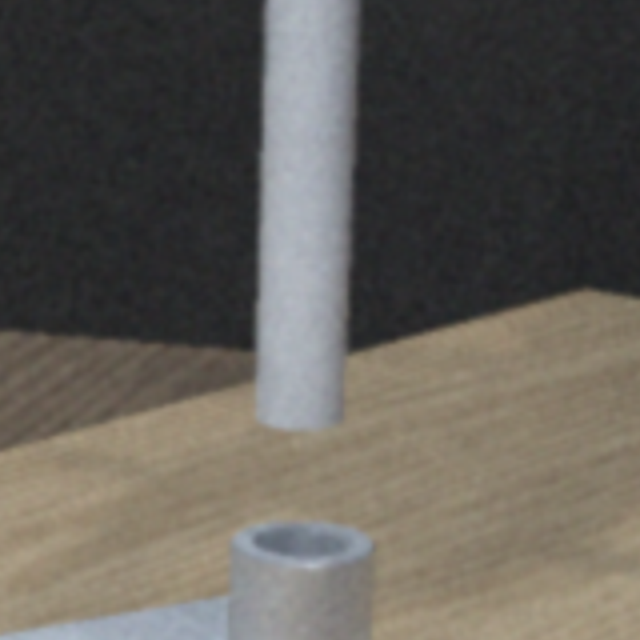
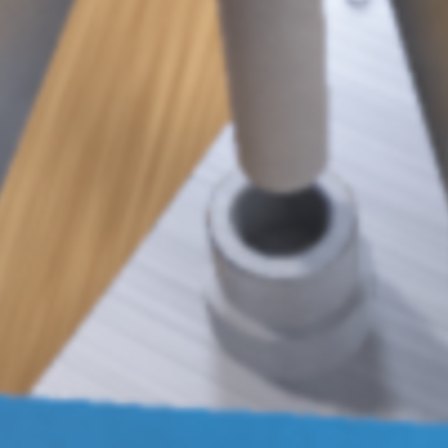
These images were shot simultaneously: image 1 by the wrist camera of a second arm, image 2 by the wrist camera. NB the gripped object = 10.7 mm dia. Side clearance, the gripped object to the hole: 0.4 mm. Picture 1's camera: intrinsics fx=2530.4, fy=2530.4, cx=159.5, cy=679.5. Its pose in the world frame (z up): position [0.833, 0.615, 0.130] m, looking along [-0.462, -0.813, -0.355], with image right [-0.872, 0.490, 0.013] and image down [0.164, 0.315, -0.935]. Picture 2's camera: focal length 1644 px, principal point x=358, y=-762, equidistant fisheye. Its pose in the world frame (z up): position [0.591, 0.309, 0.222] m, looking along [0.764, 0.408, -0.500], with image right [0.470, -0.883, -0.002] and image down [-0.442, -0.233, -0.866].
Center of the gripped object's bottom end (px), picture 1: x=299, y=418
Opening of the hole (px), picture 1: x=302, y=541
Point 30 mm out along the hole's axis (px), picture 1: x=310, y=305
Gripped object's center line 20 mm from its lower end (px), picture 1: x=304, y=257
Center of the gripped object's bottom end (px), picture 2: x=282, y=151
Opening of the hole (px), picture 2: x=281, y=215
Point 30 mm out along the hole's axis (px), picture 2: x=271, y=97
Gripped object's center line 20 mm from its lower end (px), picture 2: x=275, y=64
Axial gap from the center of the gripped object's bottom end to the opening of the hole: 16 mm
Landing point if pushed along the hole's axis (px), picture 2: x=287, y=210
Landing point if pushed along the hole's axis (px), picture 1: x=295, y=541

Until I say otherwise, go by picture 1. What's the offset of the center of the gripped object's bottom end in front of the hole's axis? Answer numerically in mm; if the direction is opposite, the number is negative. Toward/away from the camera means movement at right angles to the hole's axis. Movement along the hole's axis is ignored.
0
